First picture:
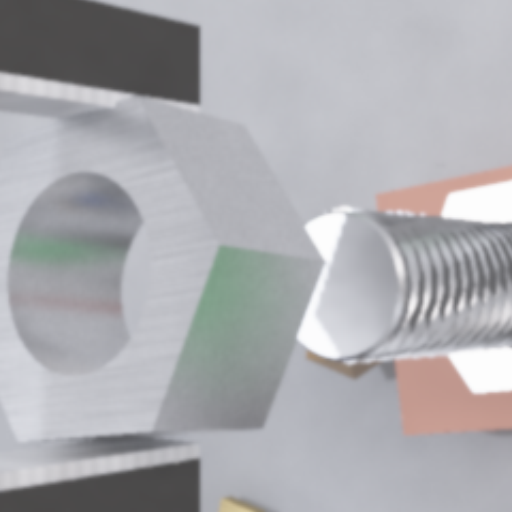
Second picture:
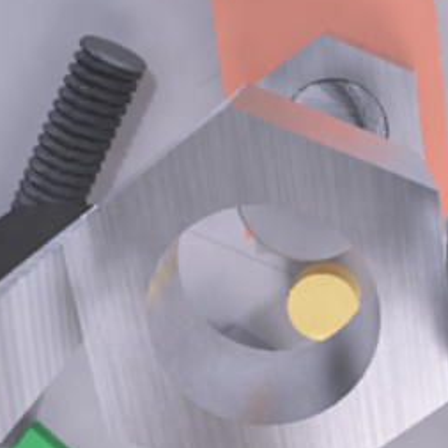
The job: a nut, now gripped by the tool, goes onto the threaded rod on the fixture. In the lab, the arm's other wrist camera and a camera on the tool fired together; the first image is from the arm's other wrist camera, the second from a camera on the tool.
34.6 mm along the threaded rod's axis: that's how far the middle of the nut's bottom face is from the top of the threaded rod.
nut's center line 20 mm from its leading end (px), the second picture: [262, 319]
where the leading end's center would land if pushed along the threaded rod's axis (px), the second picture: [305, 194]
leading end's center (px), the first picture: [188, 286]
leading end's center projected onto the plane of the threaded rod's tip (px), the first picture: [337, 285]
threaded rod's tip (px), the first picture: [337, 285]
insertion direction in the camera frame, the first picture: [0.65, 0.00, 0.76]

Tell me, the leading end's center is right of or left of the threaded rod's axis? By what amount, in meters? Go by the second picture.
0.0000 m
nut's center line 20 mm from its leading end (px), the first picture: [77, 273]
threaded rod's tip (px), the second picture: [304, 193]

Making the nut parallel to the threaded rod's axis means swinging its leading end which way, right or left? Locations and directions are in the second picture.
right

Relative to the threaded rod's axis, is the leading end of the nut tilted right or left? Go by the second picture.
left
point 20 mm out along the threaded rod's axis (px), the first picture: [256, 286]
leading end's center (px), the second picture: [274, 260]
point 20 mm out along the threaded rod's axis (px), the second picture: [289, 227]
